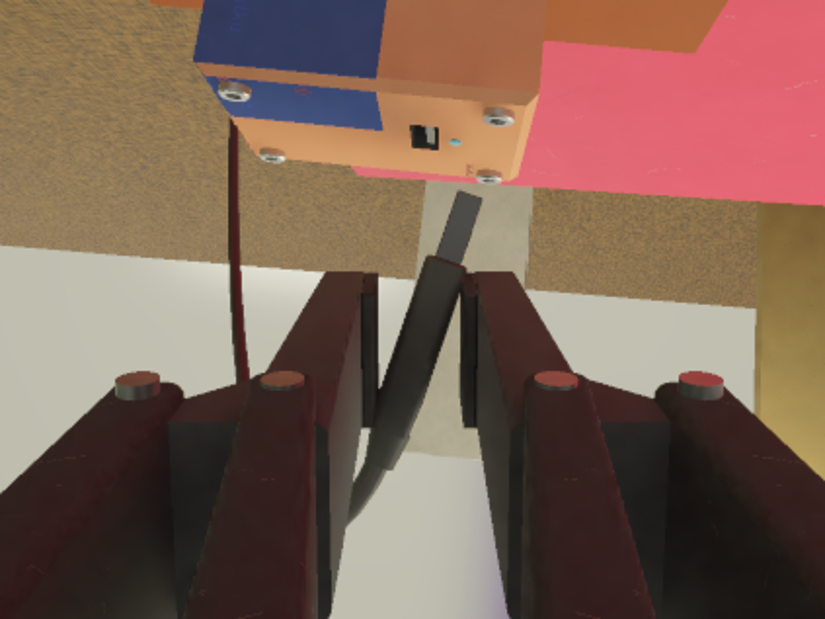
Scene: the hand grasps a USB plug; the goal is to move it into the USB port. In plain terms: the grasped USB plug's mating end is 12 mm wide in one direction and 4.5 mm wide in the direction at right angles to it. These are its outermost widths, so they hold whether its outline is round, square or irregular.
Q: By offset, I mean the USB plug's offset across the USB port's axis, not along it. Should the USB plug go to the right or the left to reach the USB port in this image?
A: The left
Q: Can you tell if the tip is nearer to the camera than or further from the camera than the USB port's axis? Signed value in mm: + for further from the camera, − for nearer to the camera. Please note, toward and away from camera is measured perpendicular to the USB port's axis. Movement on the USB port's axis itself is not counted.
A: 6.4
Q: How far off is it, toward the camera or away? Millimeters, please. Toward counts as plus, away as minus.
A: -6.4 mm
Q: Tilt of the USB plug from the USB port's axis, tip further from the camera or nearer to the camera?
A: Nearer
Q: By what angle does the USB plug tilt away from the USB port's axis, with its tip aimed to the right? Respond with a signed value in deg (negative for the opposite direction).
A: 12.6
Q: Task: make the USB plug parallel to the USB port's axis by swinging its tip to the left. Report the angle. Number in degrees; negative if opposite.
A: 12.6
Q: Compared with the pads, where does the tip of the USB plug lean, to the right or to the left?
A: Right
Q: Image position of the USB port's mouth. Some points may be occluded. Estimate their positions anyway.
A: x=424, y=138
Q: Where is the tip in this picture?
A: x=469, y=199
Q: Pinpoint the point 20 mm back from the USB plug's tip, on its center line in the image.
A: x=431, y=309
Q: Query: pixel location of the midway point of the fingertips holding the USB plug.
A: x=419, y=334
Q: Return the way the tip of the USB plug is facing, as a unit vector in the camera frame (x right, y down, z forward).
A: [0.33, -0.93, 0.15]
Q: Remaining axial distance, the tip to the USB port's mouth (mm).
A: 8.1 mm
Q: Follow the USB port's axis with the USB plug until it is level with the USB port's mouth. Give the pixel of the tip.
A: x=474, y=155
